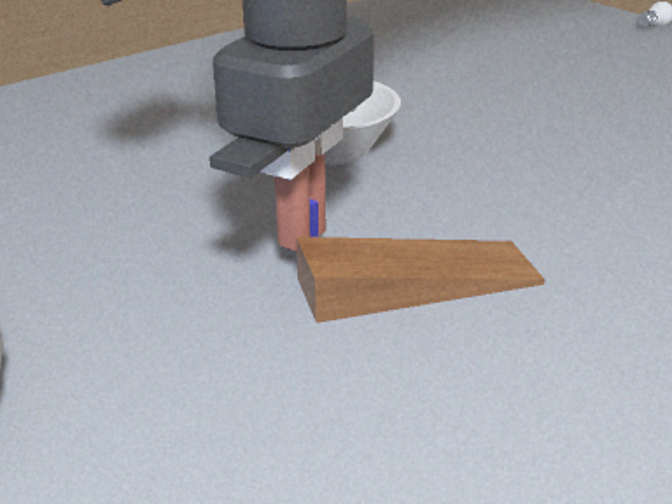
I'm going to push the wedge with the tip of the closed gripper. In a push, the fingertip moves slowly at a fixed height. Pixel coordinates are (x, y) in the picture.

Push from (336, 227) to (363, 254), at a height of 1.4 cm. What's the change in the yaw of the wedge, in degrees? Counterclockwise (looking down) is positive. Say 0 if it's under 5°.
15
